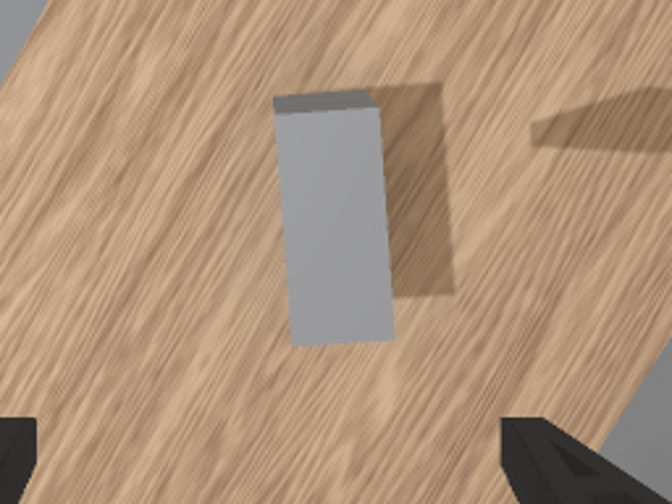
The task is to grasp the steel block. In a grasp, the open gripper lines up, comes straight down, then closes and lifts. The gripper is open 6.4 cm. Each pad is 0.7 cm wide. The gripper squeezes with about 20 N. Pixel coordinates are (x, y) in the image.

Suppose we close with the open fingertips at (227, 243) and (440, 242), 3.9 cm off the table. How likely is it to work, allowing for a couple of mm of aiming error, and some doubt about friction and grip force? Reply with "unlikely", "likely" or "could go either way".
could go either way
